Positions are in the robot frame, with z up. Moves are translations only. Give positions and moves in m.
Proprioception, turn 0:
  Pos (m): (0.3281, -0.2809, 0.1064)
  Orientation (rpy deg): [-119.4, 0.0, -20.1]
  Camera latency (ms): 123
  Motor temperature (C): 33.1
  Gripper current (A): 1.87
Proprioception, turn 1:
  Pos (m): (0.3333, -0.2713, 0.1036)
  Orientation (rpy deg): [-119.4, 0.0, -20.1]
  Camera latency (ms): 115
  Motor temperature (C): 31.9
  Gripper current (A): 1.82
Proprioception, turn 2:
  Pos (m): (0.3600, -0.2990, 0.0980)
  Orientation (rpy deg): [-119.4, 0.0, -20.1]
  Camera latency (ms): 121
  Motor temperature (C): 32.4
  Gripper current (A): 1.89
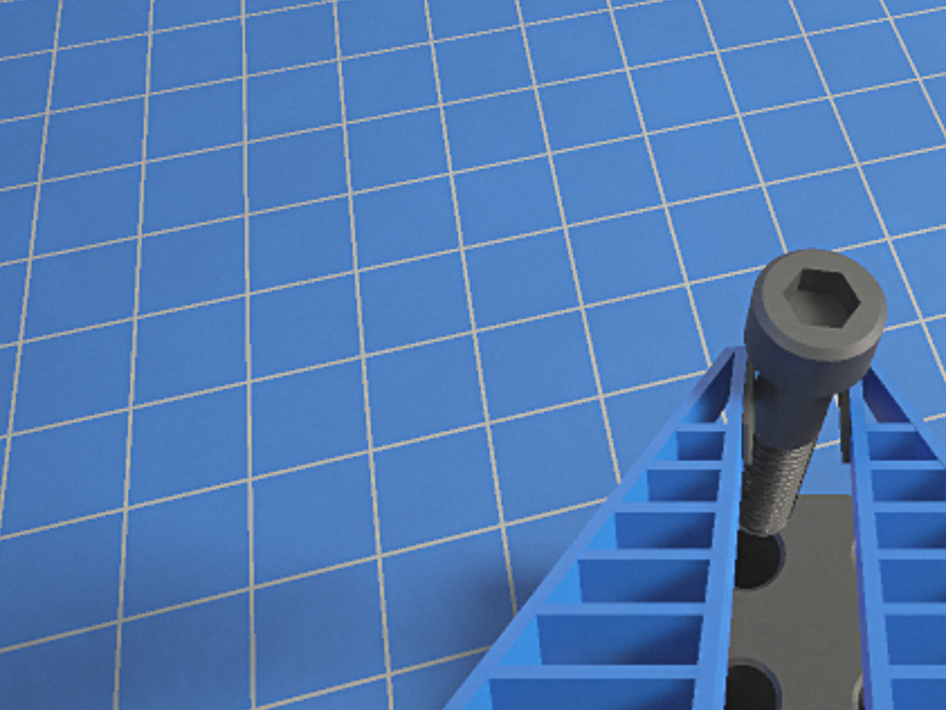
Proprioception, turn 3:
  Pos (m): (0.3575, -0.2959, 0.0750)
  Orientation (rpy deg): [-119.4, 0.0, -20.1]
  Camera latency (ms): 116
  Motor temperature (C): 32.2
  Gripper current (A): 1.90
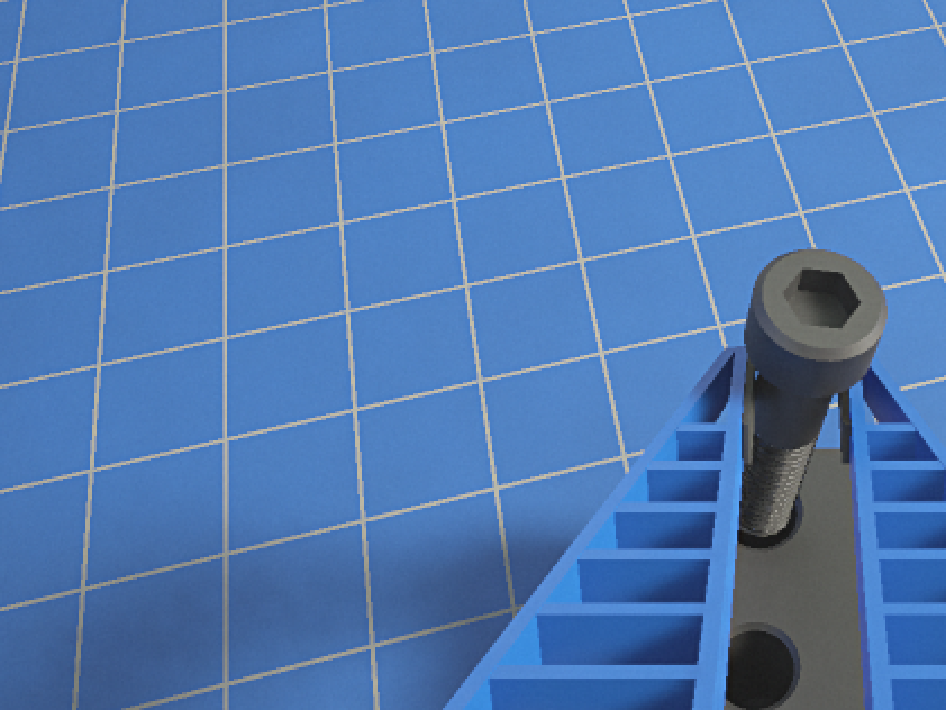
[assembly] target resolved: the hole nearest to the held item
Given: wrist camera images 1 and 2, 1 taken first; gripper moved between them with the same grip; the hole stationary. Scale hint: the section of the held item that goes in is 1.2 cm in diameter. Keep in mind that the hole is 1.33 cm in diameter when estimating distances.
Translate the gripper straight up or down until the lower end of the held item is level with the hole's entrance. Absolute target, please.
(0.3575, -0.2959, 0.0696)

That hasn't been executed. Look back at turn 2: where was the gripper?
(0.3600, -0.2990, 0.0980)

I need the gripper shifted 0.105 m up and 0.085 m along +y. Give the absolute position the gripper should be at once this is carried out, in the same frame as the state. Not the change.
(0.3575, -0.2109, 0.1800)
